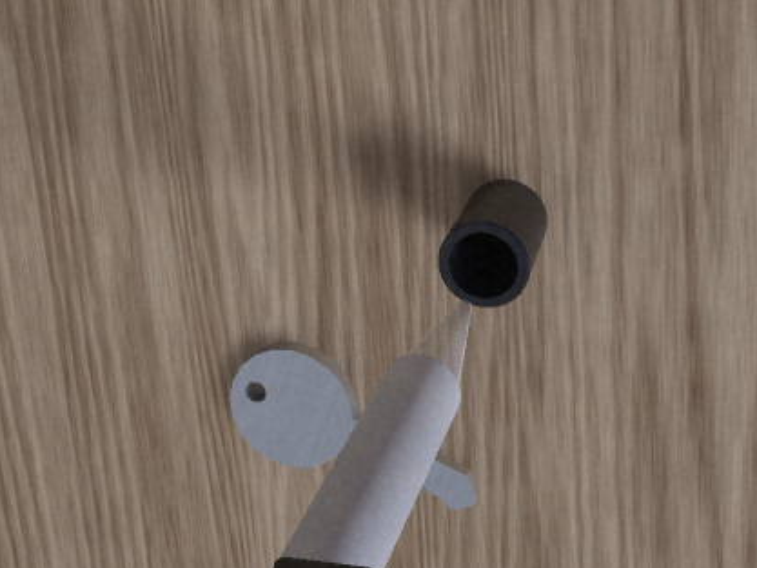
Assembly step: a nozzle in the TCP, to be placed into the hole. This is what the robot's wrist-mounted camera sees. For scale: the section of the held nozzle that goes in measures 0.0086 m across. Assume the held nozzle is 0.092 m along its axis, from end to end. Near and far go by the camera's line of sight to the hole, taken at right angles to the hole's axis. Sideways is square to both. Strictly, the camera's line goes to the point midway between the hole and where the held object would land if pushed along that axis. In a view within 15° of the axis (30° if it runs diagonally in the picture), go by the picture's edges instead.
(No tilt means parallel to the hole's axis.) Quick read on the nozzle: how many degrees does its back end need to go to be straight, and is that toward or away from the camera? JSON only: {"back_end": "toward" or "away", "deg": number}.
{"back_end": "toward", "deg": 10}
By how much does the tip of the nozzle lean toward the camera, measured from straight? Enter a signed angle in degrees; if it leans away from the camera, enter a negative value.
10°
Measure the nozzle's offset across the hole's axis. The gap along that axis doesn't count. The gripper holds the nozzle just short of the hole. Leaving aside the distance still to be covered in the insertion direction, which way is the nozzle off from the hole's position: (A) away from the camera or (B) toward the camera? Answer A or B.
A
